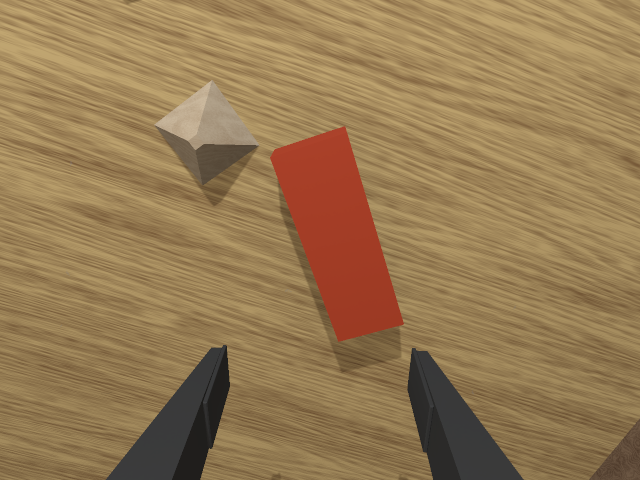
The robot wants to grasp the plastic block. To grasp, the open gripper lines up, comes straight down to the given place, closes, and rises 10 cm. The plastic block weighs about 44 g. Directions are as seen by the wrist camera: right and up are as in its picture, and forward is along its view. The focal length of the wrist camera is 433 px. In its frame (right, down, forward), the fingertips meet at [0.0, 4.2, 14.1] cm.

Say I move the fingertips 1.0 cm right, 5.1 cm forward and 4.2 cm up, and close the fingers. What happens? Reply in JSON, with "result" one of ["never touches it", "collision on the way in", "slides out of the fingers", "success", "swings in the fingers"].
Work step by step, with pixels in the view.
Open fingertips: [275, 237] and [408, 239]
Their height above the table: 0.7 cm
Way in: clear.
The fingers overlap it by 1.0 cm from their tips.
Width at the pads: 3.8 cm
Once gripped, the pads press on it about 10° from head-on.
Weight: about 44 g
Center of mass: [341, 239], 0.0 cm horizontally from the middle of where it's gripped
The pads can hold that.
Answer: {"result": "success"}

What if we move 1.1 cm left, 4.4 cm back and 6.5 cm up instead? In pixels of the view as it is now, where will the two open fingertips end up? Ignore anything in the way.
[135, 131] and [399, 135]

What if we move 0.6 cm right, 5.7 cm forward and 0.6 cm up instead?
[268, 316] and [397, 318]

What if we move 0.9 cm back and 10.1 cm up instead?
[222, 43] and [415, 46]

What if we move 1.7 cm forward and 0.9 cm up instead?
[238, 327] and [399, 329]

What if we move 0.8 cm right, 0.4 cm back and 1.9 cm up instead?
[251, 308] and [437, 310]

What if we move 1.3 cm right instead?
[268, 365] and [449, 368]

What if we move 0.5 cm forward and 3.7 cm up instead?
[231, 253] and [406, 256]
